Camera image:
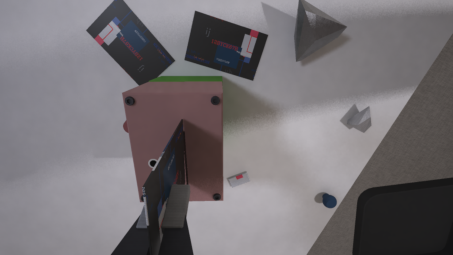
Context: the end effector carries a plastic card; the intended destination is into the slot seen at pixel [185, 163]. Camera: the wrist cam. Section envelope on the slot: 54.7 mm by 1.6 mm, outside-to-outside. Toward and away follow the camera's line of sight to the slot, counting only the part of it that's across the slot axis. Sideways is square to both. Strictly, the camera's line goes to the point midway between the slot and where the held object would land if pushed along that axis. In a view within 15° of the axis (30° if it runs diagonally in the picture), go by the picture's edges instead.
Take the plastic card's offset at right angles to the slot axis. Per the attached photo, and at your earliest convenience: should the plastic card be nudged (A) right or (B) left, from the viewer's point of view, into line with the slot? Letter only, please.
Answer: A
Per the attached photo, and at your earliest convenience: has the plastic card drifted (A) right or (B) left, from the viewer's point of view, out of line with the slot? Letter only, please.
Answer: B
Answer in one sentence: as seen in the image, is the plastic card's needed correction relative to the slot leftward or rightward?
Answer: Its needed correction is rightward.
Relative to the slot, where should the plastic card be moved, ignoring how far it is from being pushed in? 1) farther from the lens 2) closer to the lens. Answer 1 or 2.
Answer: 1
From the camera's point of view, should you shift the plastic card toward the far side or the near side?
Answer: The far side
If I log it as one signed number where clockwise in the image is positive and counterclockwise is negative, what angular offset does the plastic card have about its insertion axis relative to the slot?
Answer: 2°
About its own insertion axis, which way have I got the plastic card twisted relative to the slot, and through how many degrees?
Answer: Clockwise, through 2 degrees.
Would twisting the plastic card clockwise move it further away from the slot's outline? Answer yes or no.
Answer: Yes
